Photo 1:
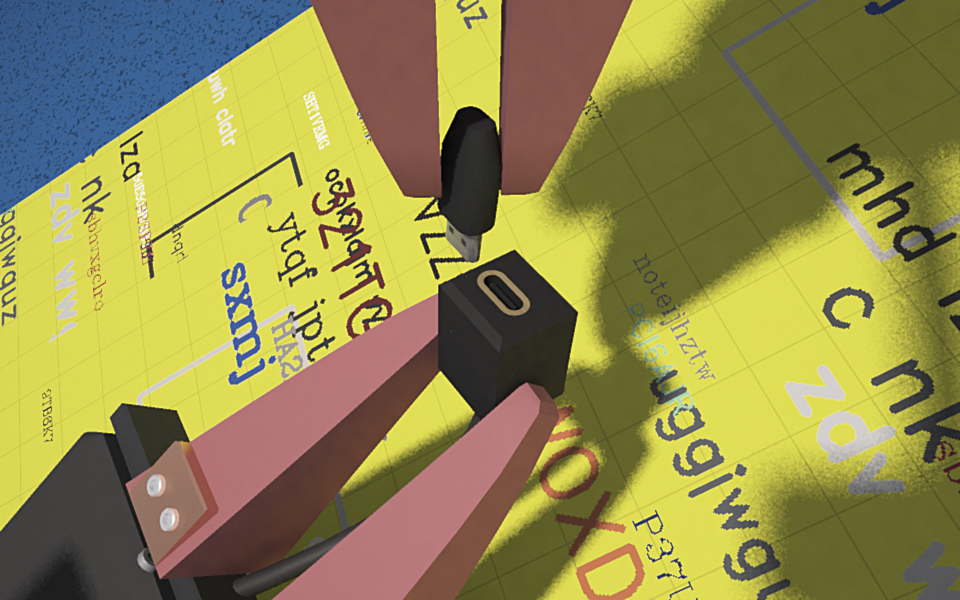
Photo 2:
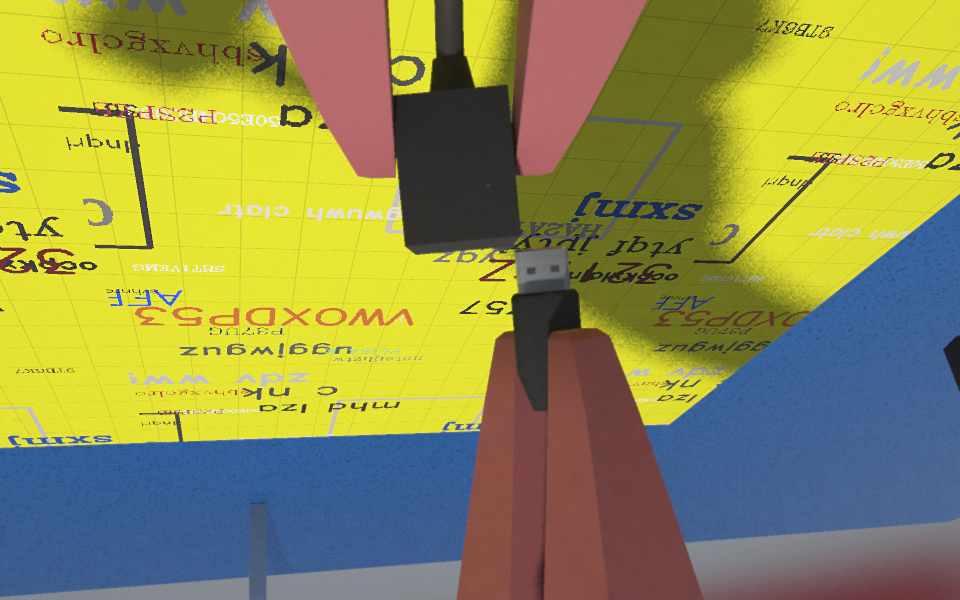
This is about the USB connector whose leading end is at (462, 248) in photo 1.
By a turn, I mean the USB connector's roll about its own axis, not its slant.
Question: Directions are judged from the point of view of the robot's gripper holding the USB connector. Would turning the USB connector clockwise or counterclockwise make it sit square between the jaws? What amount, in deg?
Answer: clockwise, 32 degrees

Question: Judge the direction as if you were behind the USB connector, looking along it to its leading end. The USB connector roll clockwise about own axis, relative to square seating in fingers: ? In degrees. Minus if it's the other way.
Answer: -32
